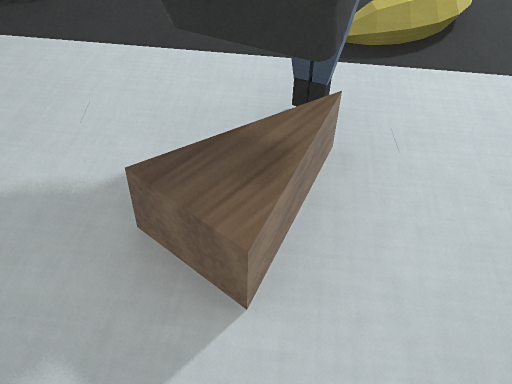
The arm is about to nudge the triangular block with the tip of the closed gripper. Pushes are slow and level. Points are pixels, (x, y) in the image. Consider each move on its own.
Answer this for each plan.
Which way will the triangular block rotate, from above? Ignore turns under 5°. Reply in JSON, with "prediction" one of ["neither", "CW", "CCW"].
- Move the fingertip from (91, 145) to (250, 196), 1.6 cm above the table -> {"prediction": "CCW"}
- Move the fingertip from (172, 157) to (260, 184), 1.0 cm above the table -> {"prediction": "CW"}
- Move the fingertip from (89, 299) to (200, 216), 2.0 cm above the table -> {"prediction": "neither"}
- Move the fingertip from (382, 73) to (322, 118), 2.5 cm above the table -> {"prediction": "neither"}
